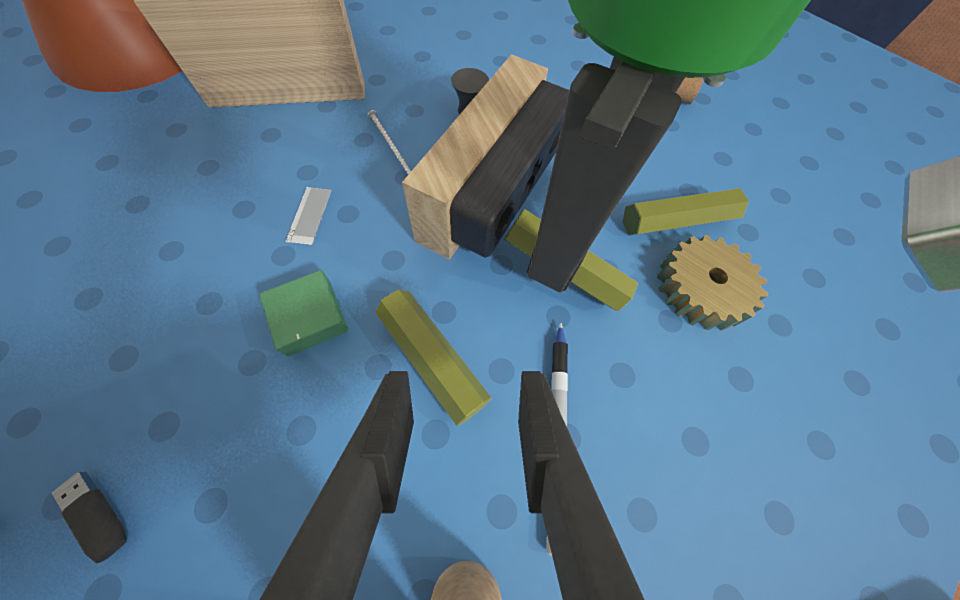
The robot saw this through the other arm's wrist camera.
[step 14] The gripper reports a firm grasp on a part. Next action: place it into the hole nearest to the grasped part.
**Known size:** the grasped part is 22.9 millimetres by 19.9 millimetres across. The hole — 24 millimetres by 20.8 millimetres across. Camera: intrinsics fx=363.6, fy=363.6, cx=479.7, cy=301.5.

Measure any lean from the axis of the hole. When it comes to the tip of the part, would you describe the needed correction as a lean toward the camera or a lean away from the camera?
Away
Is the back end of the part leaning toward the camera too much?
No
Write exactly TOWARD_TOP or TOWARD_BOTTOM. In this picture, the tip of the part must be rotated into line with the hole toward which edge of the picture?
TOWARD_BOTTOM
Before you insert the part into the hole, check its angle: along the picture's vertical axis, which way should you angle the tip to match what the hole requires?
Down
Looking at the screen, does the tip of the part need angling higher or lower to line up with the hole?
Lower
